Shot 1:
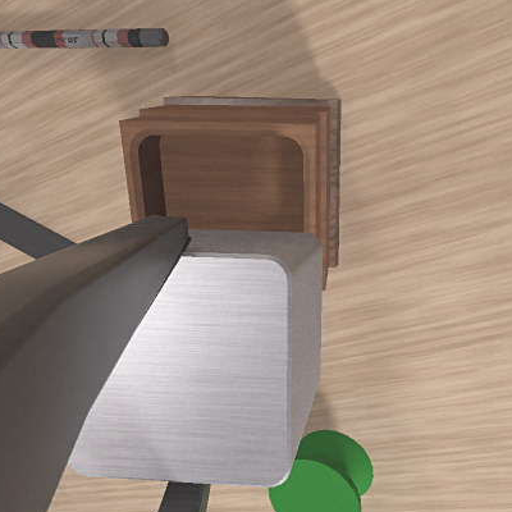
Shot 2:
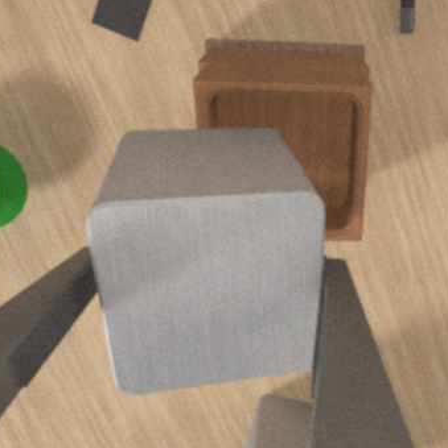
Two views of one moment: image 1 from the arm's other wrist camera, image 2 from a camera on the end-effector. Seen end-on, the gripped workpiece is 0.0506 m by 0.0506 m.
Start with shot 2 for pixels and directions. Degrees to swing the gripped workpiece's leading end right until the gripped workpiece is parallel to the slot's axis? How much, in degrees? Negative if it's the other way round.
9
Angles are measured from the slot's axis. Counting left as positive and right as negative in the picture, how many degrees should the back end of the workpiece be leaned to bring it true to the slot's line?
9°
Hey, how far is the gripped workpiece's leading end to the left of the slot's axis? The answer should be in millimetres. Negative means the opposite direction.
23.4
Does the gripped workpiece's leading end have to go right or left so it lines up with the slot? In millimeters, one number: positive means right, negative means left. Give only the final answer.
23.4
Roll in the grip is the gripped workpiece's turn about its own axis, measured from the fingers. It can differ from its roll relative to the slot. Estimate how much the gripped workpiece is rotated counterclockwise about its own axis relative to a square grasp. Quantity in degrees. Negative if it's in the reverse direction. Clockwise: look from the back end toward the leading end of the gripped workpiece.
1
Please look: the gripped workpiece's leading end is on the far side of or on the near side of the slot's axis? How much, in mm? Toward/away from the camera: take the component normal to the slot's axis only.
12.9 mm to the far side
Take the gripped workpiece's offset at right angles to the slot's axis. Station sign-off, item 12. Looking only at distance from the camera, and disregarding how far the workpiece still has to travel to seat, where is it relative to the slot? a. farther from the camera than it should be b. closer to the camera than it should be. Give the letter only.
a
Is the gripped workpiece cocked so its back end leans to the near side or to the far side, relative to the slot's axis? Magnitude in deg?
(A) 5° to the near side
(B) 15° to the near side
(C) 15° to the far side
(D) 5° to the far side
A
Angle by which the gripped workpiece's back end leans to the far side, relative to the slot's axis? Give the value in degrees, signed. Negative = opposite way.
-5
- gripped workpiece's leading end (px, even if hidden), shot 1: (242, 310)
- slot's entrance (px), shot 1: (223, 220)
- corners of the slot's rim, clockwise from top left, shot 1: (133, 135), (302, 137), (304, 297), (152, 294)
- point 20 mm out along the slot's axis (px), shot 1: (208, 236)
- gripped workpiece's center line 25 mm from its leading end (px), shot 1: (221, 329)
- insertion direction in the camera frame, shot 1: [0.03, -0.39, 0.92]
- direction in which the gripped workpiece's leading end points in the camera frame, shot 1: [0.08, -0.22, 0.97]
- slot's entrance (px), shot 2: (284, 168)
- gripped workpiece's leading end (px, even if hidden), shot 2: (207, 202)
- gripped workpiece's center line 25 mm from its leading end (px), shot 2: (211, 231)
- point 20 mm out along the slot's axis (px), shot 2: (283, 189)
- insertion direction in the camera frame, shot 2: [-0.10, -0.46, 0.88]
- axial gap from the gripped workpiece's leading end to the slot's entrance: 14.0 mm
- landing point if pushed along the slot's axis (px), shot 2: (213, 186)
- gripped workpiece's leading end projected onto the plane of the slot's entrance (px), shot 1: (249, 295)
